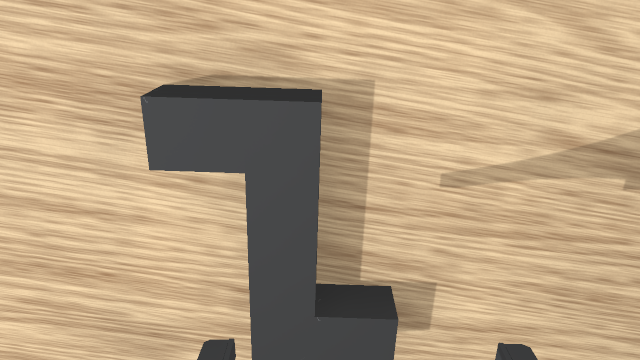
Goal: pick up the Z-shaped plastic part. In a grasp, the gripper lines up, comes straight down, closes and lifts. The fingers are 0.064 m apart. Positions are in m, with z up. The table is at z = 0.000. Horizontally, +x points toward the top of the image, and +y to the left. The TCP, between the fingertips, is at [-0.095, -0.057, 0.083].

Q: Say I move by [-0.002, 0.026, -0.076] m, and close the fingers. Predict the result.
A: It's held firmly, and lifts cleanly.

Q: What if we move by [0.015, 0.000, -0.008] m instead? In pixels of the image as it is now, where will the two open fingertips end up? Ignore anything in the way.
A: [237, 276] and [493, 279]

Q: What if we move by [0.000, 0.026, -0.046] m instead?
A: [185, 249] and [372, 251]

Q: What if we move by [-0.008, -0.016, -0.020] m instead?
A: [303, 318] and [522, 321]

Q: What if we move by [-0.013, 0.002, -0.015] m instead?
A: [242, 344] and [465, 347]
